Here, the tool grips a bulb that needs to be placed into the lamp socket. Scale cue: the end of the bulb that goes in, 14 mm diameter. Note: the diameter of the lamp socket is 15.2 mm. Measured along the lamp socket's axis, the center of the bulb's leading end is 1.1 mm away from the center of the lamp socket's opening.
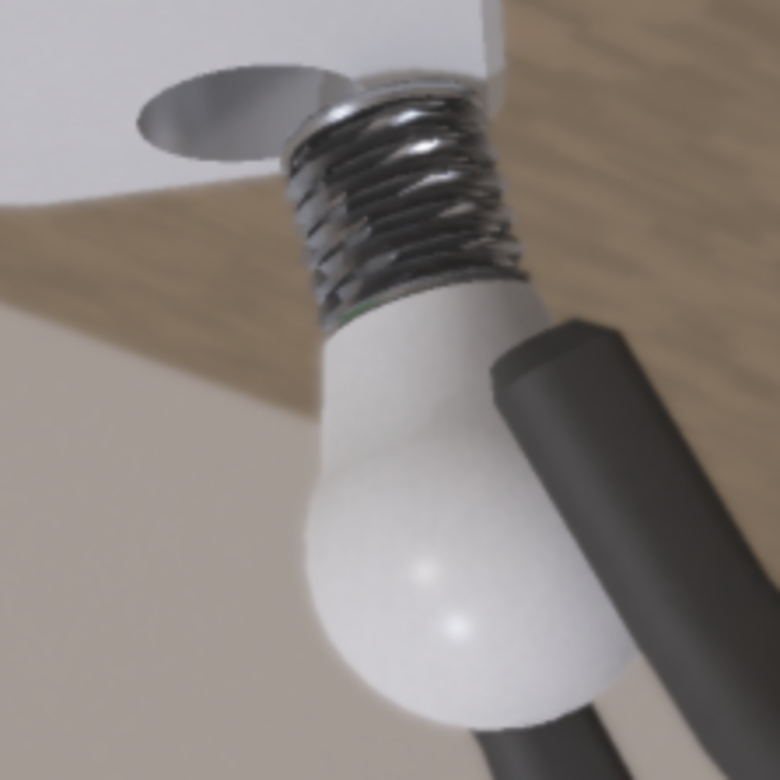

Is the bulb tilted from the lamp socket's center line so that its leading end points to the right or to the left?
Left

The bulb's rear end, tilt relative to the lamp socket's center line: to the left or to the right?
Right

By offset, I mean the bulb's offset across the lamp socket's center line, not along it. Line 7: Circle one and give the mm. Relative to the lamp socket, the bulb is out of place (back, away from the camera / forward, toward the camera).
Back, away from the camera, 1.5 mm

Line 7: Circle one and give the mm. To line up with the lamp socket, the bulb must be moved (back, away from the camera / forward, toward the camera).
Forward, toward the camera, 1.5 mm
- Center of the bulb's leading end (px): (379, 128)
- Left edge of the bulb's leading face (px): (278, 154)
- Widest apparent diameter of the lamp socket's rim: 235 px
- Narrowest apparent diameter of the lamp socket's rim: 95 px
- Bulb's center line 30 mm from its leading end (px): (494, 566)
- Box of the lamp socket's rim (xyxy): [136, 64, 370, 162]
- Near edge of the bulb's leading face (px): (378, 83)
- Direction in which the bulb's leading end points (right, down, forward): [-0.20, -0.95, 0.24]
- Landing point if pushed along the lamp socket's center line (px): (378, 111)
